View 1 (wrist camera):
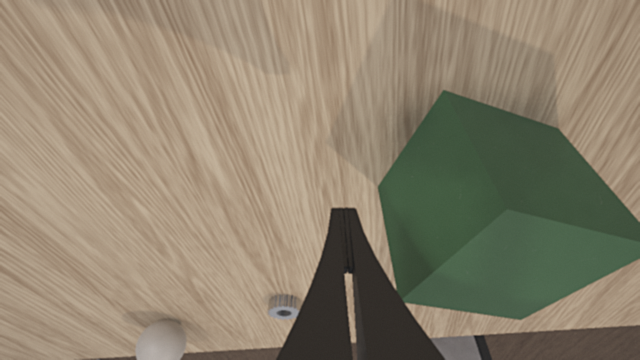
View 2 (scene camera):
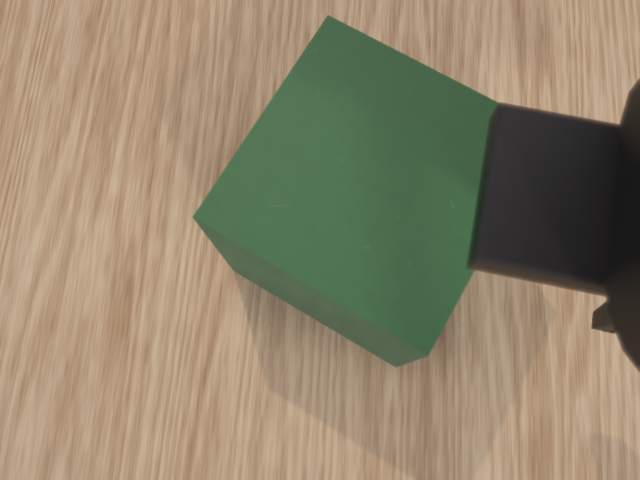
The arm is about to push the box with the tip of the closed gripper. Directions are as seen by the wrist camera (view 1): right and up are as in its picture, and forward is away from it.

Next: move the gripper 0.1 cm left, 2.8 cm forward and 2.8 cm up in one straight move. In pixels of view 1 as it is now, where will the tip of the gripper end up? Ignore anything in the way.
(337, 141)

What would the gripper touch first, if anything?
Nothing
